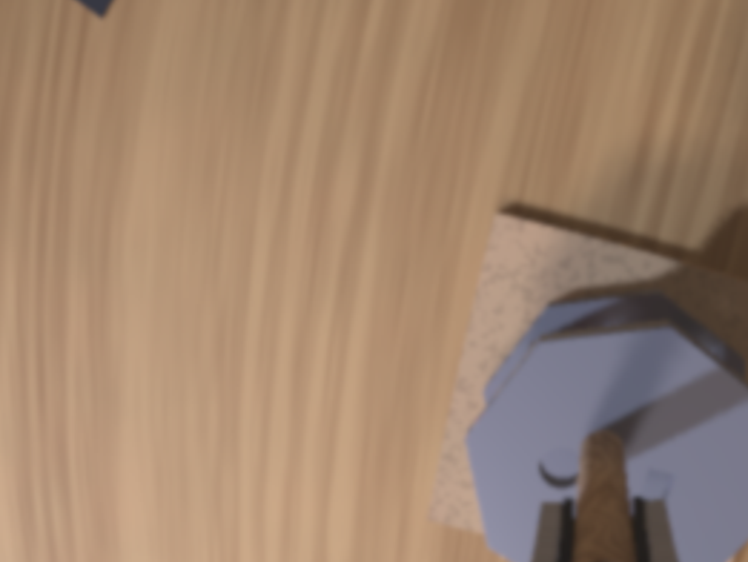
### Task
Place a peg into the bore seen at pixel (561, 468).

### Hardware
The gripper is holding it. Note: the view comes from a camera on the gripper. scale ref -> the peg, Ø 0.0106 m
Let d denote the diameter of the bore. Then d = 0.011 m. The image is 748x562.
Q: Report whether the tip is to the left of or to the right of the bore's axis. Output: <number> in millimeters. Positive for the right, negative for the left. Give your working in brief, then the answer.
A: Tip at [602, 451], bore at [561, 468]
Gap along the axis ≈ 0.7 mm
Pushed straight in, it lands at [602, 449]
Its miss has a component of 39.7 px to the right
Scale that way ≈ 4.16 px/mm
Offset = 39.7 / 4.16 = 9.5 mm
Answer: 9.5
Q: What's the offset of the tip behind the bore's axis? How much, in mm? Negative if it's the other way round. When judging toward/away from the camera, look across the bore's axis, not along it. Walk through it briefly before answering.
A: Tip at [602, 451], bore at [561, 468]
Gap along the axis ≈ 0.7 mm
Pushed straight in, it lands at [602, 449]
Its miss has a component of 20.0 px toward the viewer
Scale that way ≈ 3.79 px/mm
Offset = 20.0 / 3.79 = 5.3 mm
Answer: -5.3
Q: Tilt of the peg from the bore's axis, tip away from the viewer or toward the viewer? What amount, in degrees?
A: 6° away
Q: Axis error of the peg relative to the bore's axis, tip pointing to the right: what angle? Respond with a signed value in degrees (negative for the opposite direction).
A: 0
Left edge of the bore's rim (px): [539, 467]
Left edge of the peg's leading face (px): [580, 450]
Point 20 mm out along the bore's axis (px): [558, 506]
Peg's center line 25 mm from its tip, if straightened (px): [603, 499]
